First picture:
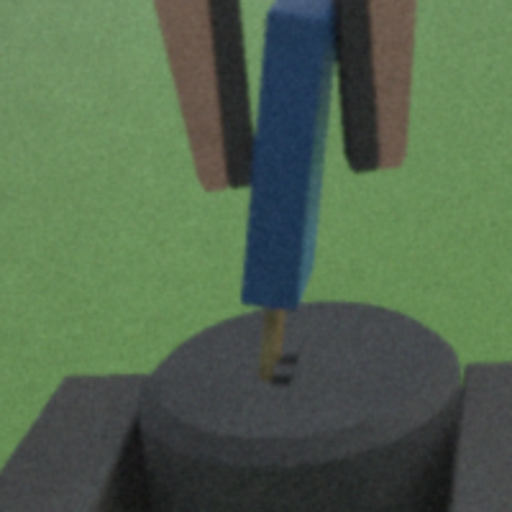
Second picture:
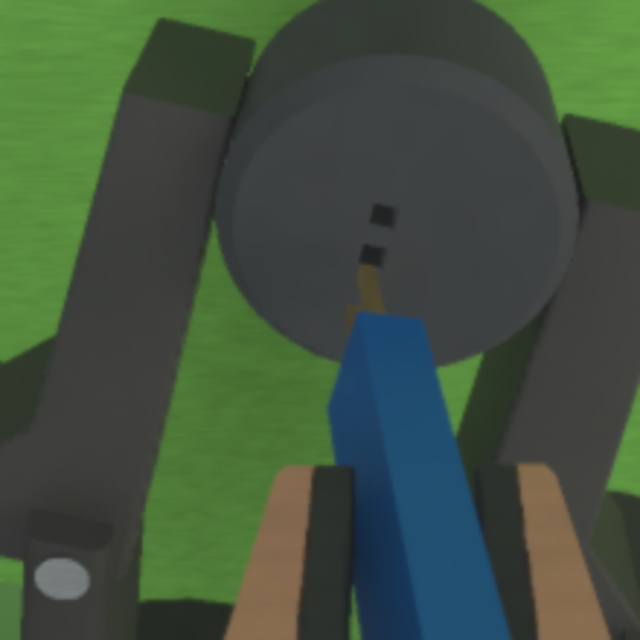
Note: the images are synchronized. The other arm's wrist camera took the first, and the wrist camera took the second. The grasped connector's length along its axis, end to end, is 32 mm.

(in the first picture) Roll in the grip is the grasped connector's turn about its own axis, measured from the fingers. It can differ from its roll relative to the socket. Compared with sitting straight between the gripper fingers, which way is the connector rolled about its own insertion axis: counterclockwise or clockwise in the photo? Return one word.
clockwise
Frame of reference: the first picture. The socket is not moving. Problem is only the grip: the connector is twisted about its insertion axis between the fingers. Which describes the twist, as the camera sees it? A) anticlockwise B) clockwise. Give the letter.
B
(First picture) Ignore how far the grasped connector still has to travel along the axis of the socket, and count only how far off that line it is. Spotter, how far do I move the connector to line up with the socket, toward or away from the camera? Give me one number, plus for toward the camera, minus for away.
-3 mm
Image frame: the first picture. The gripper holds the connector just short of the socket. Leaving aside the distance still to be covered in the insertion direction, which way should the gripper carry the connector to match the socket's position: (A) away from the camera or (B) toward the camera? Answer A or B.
A
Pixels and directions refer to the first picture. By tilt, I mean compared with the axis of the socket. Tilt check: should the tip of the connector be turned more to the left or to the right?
right
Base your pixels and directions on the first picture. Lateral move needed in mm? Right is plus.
1 mm
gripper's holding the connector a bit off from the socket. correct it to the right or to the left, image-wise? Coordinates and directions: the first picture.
to the right
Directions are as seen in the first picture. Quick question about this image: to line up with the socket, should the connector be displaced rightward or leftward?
It should be displaced rightward.
